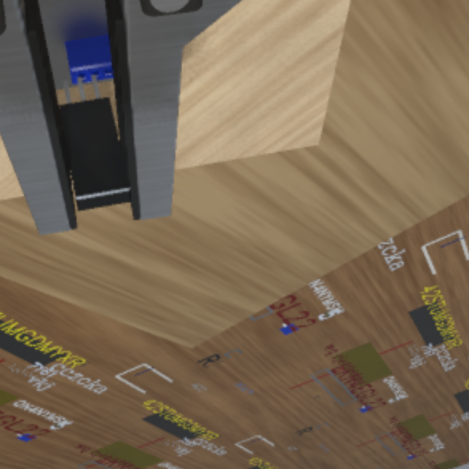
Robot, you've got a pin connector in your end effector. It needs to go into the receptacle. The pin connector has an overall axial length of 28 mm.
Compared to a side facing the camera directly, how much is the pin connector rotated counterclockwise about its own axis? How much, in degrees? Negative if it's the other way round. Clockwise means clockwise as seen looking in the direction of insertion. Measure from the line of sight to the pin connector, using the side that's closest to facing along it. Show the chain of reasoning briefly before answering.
Across its leading end, its midline runs from (63, 81) to (95, 76)
Square to the camera, that would run from (63, 81) to (95, 75)
So it's rolled about 2° clockwise
Answer: -2
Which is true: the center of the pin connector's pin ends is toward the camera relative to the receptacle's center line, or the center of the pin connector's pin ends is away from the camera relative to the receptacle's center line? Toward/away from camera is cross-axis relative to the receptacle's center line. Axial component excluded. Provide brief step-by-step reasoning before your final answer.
Leading end at (79, 78), receptacle at (95, 74)
Gap along the axis ≈ 5.8 mm
Pushed straight in, it lands at (74, 57)
Its miss has a component of 20.9 px toward the camera
Scale that way ≈ 4.16 px/mm
Offset = 20.9 / 4.16 = 5.0 mm
Answer: toward
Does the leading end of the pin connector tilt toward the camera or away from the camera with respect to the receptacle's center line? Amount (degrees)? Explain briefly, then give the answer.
If it were straight, the pin connector would be seen about 43° from end-on
It's seen about 43° from end-on
Its rear end leans 43 - 43 = 0°
Answer: 0 degrees
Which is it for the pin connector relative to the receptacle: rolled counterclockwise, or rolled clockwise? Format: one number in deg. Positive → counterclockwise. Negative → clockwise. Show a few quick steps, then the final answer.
Across its leading end, its midline runs from (63, 81) to (95, 76)
Matched to the receptacle, that would run from (63, 81) to (95, 76)
So it's rolled about 0°
Answer: 0
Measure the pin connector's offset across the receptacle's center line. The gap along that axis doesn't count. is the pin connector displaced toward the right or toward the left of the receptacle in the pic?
toward the left
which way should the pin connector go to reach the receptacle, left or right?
right
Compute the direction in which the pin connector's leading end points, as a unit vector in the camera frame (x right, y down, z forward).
[-0.20, -0.80, 0.56]
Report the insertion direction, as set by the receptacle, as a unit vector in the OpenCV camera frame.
[-0.20, -0.80, 0.56]
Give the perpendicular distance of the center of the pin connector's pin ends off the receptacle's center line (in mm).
5.8 mm
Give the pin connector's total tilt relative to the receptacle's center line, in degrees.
0 degrees
